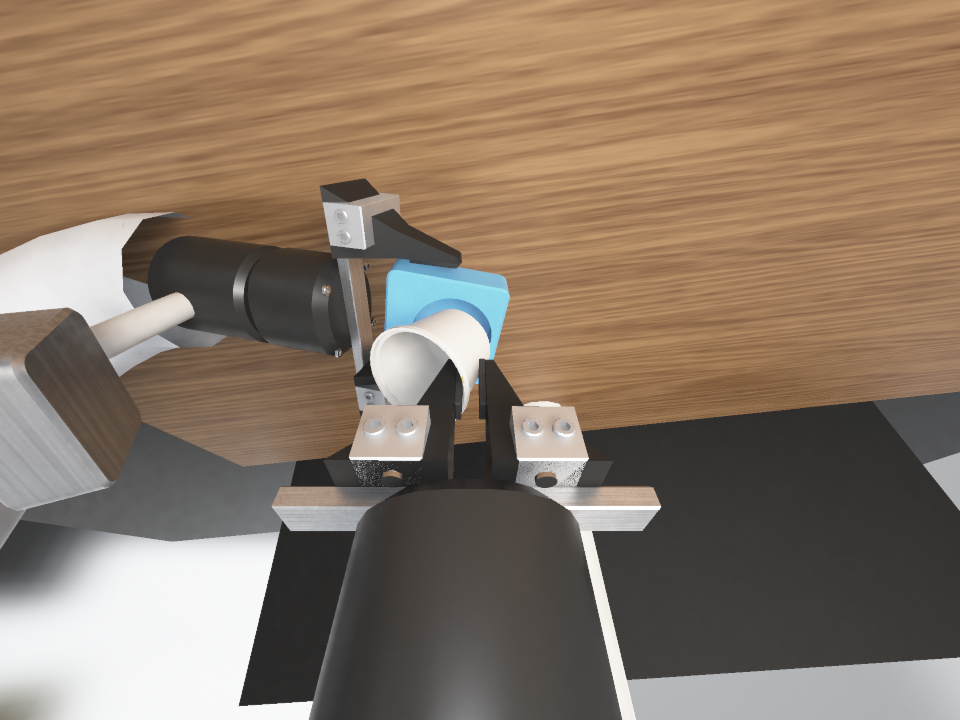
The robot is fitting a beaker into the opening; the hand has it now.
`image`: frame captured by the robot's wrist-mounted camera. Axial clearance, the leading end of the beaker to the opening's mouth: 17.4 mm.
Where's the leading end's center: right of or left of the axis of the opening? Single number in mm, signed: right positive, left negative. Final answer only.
3
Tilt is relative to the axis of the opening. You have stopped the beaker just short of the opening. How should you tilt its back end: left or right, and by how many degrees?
Right, 26°
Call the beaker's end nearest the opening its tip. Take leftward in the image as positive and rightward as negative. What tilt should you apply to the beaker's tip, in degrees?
26°
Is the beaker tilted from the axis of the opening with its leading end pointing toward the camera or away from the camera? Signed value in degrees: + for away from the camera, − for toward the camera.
1
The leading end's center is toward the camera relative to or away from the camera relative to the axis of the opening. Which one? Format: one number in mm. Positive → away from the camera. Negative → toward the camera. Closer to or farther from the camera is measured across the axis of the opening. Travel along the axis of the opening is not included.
-7
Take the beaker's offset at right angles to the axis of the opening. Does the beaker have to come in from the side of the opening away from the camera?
No
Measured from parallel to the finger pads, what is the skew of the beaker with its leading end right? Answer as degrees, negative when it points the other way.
26
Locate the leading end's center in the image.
(456, 343)
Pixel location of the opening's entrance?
(451, 335)
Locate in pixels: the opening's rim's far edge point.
(449, 367)
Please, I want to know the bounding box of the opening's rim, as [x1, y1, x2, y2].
[411, 298, 491, 367]
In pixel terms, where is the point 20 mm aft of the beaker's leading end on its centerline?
(432, 365)
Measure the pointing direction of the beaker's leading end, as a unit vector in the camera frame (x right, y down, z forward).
[0.42, -0.47, 0.78]
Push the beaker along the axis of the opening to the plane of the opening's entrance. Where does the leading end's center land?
(458, 323)
